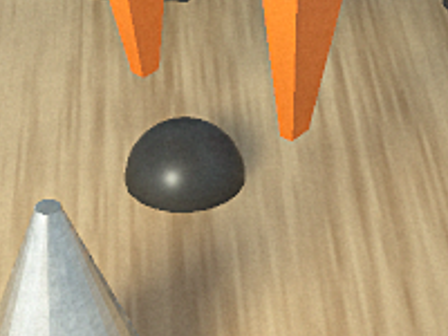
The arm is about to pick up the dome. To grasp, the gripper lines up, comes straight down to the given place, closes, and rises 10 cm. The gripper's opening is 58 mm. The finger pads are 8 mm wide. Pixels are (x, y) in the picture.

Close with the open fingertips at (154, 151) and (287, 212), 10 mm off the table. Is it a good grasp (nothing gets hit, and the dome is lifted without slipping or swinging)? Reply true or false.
false
